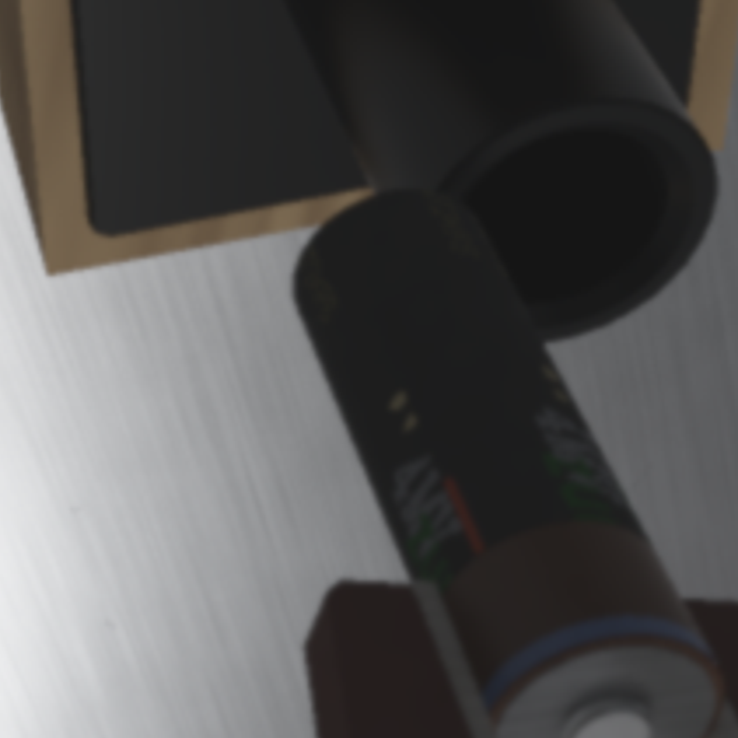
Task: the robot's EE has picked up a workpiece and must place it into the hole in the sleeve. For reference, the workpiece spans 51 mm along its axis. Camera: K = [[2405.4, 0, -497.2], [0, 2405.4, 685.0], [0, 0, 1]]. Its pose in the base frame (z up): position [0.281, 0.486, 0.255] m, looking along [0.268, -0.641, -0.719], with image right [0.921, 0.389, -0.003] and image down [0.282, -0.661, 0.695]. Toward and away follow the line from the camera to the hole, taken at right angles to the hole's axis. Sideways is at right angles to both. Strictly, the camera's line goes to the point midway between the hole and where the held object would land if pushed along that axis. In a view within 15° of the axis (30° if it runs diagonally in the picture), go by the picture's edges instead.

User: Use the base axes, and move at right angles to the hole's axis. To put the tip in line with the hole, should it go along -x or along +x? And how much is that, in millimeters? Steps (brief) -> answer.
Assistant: Move right ≈ 12.4 mm, along [0.52, 0.85, 0.00]
Move farther from the camera ≈ 9.0 mm, along [0.85, -0.52, 0.00]
x: 12.4 × 0.52 + 9.0 × 0.85 = 14.1 mm
Answer: +x, 14.1 mm
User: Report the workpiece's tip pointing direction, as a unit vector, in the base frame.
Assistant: [0.00, -0.01, -1.00]
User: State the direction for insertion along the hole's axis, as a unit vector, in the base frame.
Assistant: [0.00, 0.00, -1.00]
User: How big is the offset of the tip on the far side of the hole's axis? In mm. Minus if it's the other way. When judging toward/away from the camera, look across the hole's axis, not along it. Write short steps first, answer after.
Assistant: Tip at [386, 266], hole at [565, 229]
Gap along the axis ≈ 5.3 mm
Pushed straight in, it lands at [368, 227]
Its miss has a component of 89.8 px closer to the camera
Scale that way ≈ 10.02 px/mm
Offset = 89.8 / 10.02 = 9.0 mm
Answer: -9.0
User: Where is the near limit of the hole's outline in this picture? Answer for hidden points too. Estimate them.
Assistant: [530, 156]
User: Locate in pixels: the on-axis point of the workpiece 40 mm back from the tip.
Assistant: [552, 615]
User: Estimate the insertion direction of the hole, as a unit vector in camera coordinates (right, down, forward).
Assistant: [0.00, -0.70, 0.72]
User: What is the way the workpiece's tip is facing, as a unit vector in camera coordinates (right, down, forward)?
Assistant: [0.00, -0.69, 0.73]
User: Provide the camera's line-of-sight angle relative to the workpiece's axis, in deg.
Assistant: 38°
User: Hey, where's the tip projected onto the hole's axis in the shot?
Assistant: [587, 268]
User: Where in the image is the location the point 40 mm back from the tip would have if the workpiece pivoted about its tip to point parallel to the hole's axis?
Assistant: [548, 621]
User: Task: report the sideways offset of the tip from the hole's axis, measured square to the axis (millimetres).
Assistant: 15.3 mm
